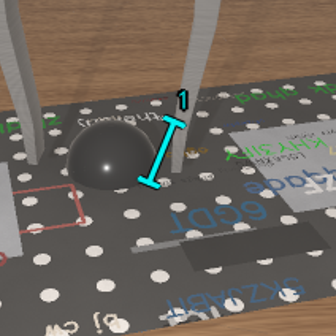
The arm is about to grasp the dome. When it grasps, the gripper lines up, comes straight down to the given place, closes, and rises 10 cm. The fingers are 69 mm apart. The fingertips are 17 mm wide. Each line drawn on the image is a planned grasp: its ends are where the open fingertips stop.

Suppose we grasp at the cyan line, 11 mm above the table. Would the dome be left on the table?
Yes.
